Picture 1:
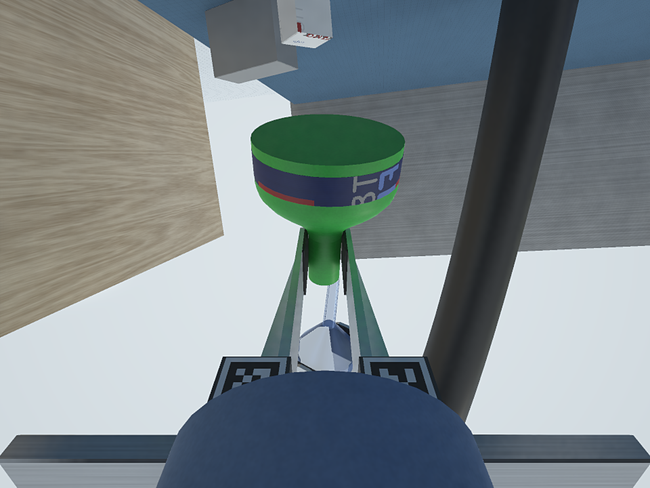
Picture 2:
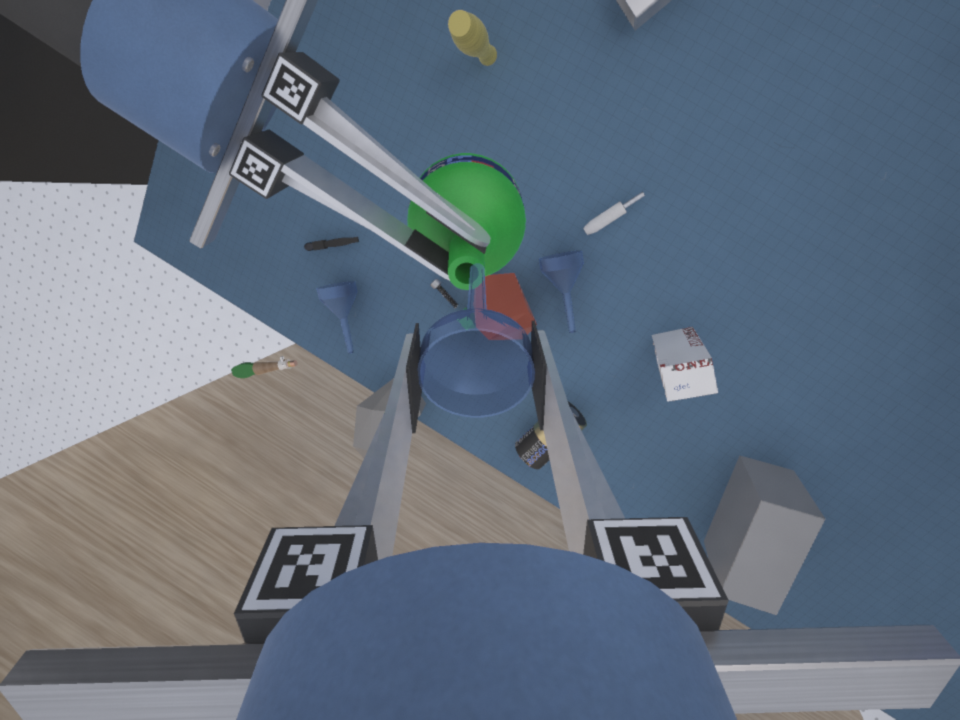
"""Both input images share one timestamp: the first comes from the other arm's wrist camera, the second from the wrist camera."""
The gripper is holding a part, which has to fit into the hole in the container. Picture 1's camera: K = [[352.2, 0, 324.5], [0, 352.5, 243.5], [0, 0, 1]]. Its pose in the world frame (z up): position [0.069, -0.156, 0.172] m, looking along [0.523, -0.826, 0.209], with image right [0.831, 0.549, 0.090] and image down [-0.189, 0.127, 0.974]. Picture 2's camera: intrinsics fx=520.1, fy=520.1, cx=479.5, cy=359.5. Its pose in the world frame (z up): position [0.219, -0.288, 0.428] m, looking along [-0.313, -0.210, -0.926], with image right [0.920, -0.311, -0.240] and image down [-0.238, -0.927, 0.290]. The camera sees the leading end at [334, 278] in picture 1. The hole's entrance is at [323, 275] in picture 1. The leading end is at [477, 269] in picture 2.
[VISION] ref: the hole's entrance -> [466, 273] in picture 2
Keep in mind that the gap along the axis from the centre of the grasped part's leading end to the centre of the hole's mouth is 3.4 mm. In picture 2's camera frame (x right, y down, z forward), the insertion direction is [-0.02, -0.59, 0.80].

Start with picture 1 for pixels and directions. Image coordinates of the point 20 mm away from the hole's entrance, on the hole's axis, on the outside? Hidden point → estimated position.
[323, 304]

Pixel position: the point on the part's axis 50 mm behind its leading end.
[326, 342]

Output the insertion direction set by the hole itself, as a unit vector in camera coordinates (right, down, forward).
[0.02, -0.81, -0.58]

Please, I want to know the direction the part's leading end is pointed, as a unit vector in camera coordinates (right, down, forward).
[0.07, -0.81, -0.58]

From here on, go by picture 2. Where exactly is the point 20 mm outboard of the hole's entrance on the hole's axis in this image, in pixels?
[466, 297]

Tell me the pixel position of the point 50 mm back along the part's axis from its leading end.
[476, 345]

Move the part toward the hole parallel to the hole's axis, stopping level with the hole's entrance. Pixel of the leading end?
[477, 265]

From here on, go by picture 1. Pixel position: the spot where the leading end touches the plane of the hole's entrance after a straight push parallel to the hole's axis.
[334, 273]

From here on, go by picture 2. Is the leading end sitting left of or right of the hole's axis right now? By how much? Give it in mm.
Right, 4.4 mm

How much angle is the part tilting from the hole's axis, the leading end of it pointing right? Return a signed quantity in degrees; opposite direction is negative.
1

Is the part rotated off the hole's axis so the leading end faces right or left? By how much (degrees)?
Right, 1°

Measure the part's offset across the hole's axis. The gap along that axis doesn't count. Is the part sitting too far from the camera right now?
No

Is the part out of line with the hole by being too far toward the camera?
Yes

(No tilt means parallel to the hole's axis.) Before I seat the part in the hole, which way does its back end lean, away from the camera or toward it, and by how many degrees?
Away from the camera, by 2 degrees.

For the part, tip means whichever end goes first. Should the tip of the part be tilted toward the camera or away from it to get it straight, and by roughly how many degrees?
Away from the camera, 2°

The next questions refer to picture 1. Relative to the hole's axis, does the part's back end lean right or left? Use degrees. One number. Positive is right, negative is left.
-3

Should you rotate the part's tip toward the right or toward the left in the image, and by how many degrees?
Toward the left, 3°
